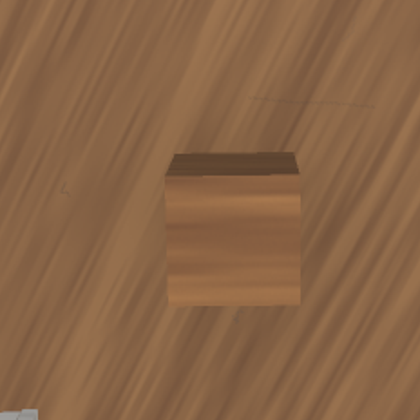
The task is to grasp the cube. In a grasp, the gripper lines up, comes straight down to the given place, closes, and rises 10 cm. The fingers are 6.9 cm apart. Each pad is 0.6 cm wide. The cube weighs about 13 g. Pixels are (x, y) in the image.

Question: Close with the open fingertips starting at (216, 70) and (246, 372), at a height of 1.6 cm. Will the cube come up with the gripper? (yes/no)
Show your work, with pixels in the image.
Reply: Way in: clear.
The fingers overlap it by 1.2 cm from their tips.
Width at the pads: 2.7 cm
Once gripped, the pads press on it about 5° from head-on.
Weight: about 13 g
Center of mass: (234, 225), 0.1 cm horizontally from the middle of where it's gripped
The pads can hold that.
Answer: yes
